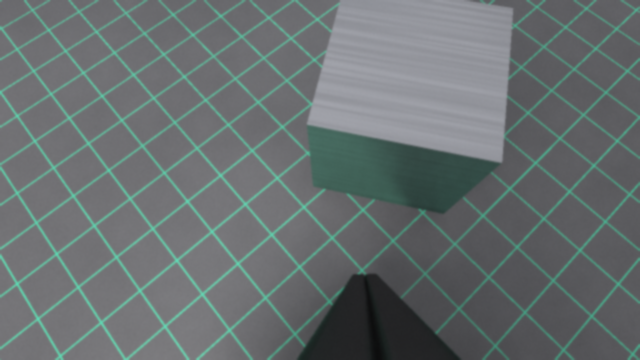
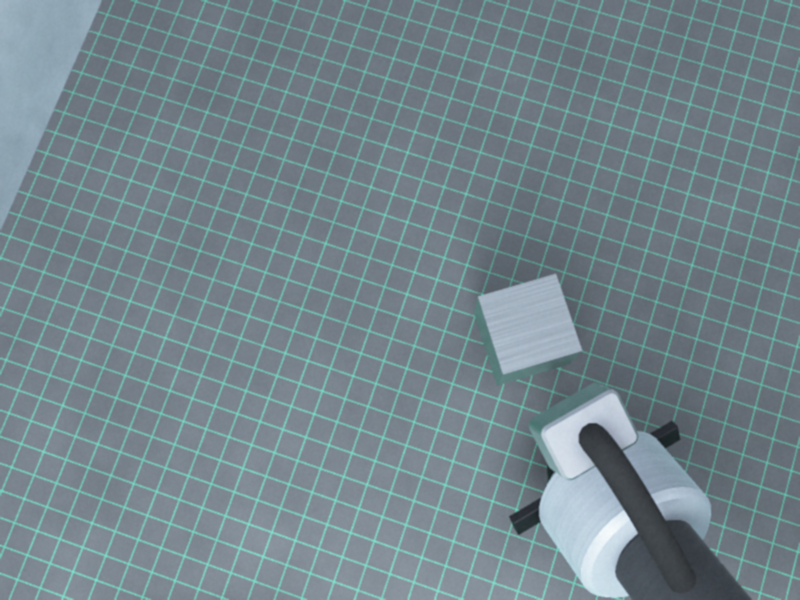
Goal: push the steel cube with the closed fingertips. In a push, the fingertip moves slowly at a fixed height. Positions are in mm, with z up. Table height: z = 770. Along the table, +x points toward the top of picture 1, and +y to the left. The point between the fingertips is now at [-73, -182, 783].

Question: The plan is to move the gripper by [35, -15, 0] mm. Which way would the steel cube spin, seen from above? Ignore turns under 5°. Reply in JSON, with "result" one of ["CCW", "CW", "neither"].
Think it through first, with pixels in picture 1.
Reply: The push goes from [364, 281] to [404, 171].
In picture 1, it goes mostly up.
The center of mass is at [399, 109]. Projected to the push's height, it's at [393, 125].
The push's line passes right of the center of mass.
Pushing up, right of the center of mass, turns it counterclockwise.
Answer: {"result": "CCW"}
